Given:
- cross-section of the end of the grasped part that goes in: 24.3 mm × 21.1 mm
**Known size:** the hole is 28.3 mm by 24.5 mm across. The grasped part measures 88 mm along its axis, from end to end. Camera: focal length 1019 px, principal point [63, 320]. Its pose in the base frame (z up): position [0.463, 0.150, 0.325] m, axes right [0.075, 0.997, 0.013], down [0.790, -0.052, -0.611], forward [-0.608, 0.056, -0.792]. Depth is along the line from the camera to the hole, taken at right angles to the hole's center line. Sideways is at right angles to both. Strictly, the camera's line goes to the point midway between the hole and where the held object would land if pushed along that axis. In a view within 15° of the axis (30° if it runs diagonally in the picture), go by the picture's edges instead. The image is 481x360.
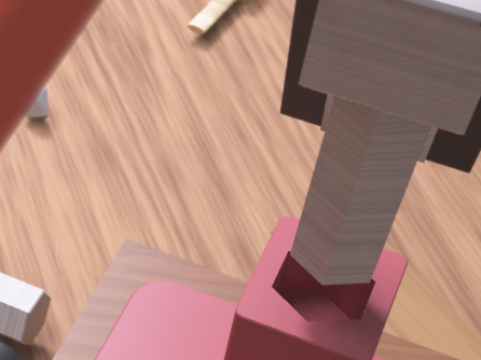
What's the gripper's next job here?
It's lined up and straight, so push it straight in.
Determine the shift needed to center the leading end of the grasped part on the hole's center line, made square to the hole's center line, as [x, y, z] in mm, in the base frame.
[0.8, -0.9, 0.0]
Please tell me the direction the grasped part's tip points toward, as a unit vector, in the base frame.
[0.00, 0.00, -1.00]
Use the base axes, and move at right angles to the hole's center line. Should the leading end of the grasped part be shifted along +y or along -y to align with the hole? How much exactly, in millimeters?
1 mm -y
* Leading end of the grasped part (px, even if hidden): [335, 254]
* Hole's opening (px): [323, 284]
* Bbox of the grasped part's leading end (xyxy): [293, 224, 378, 284]
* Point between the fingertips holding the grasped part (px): [377, 130]
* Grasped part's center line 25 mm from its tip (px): [359, 185]
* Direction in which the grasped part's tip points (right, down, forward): [-0.01, 0.61, 0.79]
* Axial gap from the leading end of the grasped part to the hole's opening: 11 mm
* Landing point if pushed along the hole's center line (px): [326, 281]
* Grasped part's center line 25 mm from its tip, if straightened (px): [359, 184]
